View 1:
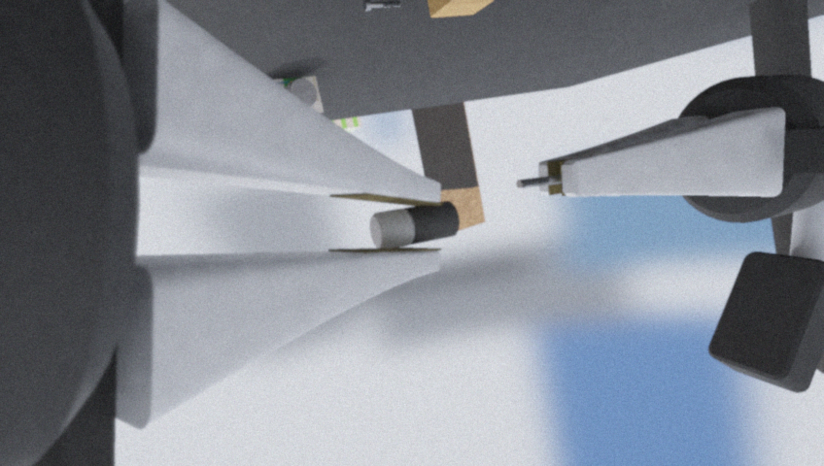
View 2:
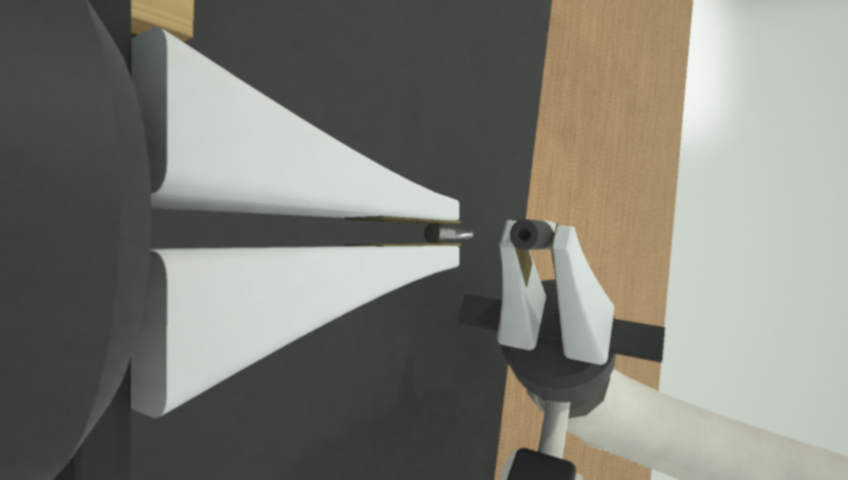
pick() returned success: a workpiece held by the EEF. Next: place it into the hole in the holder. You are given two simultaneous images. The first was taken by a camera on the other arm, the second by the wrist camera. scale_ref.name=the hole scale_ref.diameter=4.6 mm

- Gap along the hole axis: 25 mm
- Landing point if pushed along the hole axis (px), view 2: x=504, y=235
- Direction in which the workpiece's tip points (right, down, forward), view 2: [0.55, 0.00, 0.84]
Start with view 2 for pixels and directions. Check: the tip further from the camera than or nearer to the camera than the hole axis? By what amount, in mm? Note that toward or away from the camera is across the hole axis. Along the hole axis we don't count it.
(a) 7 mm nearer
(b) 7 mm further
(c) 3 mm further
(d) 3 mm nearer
b
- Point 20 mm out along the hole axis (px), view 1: x=505, y=208
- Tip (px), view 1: x=518, y=184
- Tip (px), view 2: x=468, y=234
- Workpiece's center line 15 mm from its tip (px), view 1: x=555, y=179
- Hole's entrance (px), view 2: x=523, y=234
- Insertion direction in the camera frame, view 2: [0.57, 0.00, 0.82]
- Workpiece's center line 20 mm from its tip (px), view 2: x=434, y=233
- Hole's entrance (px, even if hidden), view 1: x=450, y=218
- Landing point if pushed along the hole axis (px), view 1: x=449, y=195
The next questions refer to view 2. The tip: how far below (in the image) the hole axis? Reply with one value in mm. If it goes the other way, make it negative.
0
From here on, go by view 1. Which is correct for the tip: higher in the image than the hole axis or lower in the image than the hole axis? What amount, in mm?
Higher, 7 mm
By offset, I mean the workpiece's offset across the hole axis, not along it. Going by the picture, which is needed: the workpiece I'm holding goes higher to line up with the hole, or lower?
lower
